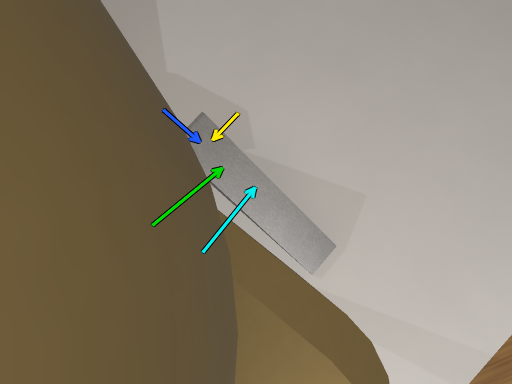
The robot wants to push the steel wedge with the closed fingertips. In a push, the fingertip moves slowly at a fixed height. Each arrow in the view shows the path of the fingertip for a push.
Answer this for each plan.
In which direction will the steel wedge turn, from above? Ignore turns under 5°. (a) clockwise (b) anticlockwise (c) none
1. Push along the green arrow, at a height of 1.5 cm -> a
